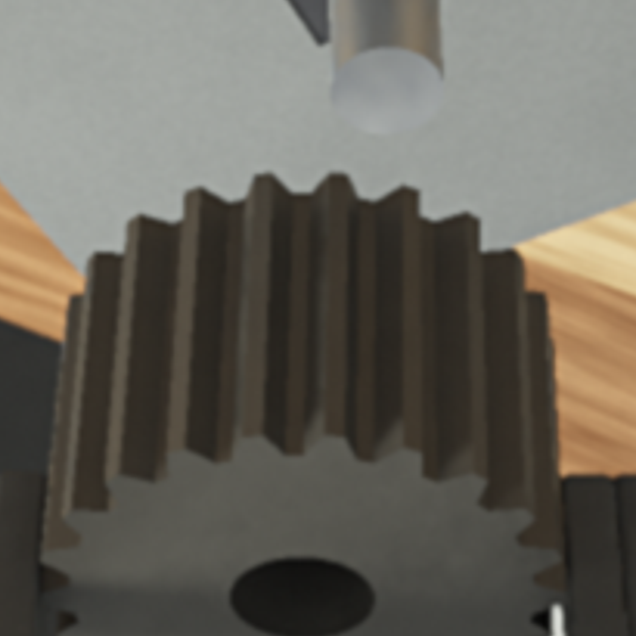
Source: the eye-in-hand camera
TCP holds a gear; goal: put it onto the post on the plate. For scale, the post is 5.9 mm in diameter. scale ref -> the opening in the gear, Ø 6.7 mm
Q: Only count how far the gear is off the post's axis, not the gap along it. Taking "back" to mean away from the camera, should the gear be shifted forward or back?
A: forward

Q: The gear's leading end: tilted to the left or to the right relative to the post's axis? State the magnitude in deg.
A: 1° right

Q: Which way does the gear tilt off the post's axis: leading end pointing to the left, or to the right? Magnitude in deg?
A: 1° right

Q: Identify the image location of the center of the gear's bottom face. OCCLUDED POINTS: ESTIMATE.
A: [308, 344]

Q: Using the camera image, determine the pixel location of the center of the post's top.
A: [387, 91]

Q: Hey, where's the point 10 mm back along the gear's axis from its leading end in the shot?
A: [304, 508]

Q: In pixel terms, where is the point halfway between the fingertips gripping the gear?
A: [304, 494]

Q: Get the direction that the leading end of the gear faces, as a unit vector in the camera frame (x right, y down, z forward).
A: [0.02, -0.82, 0.57]

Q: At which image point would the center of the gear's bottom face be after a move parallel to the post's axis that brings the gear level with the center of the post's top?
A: [308, 134]

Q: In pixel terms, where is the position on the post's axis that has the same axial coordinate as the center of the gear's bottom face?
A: [393, 303]

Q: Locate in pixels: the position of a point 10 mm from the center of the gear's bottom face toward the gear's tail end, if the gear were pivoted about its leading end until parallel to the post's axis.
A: [309, 504]

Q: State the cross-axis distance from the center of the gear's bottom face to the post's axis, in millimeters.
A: 5.0
